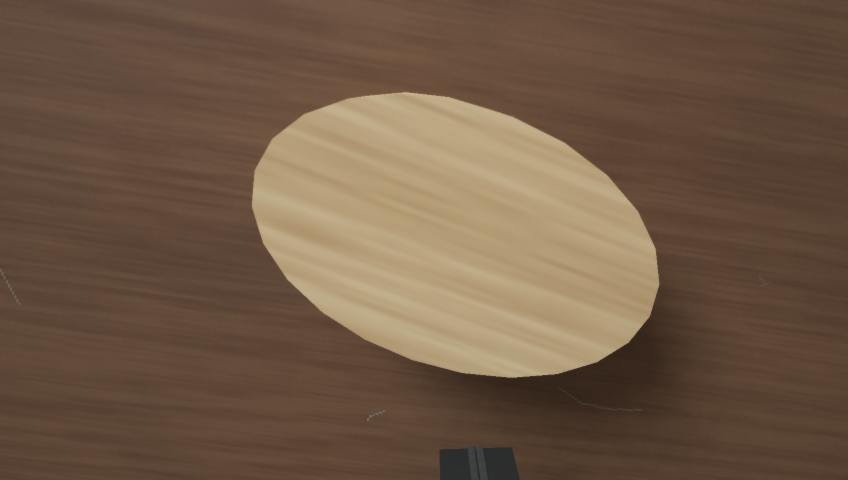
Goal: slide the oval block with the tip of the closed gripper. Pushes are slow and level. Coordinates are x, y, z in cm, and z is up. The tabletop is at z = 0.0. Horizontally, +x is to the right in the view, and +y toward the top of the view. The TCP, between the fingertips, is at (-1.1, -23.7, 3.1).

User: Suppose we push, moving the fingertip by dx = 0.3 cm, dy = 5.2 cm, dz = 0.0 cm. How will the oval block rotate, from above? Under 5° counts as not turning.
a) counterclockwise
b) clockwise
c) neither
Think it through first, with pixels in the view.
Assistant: The push goes from (475, 470) to (496, 276).
In the view, it goes mostly up.
The center of mass is at (454, 225). Projected to the push's height, it's at (458, 239).
The push's line passes right of the center of mass.
Pushing up, right of the center of mass, turns it counterclockwise.
Answer: a

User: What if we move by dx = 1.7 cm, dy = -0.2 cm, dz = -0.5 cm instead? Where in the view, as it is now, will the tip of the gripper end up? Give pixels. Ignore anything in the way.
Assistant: (537, 465)

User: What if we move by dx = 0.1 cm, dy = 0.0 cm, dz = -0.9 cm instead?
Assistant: (475, 447)
